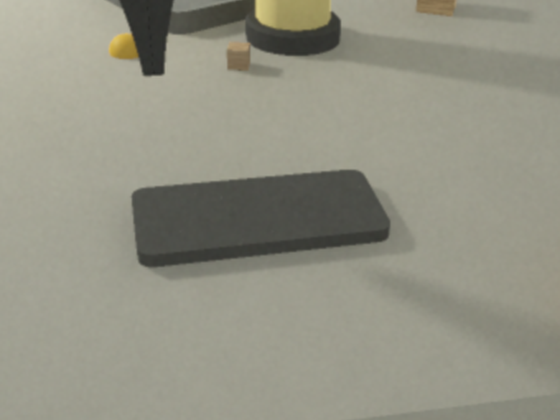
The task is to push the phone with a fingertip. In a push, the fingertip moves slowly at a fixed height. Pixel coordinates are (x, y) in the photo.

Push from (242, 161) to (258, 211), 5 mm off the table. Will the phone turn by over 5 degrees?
No
